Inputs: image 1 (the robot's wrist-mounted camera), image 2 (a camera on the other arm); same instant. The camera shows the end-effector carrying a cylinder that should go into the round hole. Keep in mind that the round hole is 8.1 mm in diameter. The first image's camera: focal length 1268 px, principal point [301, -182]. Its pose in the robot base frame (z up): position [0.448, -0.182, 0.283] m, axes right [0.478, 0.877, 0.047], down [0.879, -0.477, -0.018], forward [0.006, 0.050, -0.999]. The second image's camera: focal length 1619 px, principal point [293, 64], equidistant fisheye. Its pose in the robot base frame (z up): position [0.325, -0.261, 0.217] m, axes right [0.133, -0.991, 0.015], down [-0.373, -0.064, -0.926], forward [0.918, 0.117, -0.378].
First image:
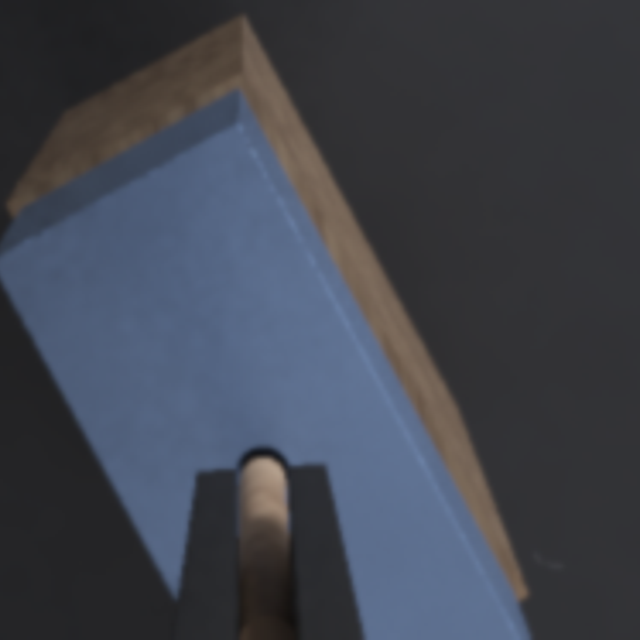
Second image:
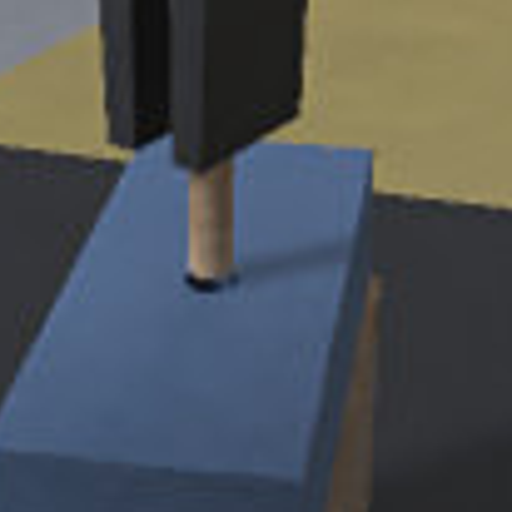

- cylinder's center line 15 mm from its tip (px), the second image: [211, 176]
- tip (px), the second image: [212, 268]
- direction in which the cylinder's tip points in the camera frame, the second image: [-0.01, 0.92, 0.38]
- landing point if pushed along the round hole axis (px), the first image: [262, 474]
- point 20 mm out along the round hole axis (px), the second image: [210, 157]
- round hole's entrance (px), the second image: [211, 280]
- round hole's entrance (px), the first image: [262, 473]
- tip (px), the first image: [262, 481]
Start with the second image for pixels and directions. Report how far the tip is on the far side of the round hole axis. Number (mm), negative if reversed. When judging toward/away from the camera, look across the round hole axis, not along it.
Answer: 0
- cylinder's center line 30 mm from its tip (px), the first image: [266, 605]
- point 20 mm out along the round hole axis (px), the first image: [265, 551]
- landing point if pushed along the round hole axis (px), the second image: [212, 280]
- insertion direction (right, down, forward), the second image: [-0.02, 0.93, 0.38]
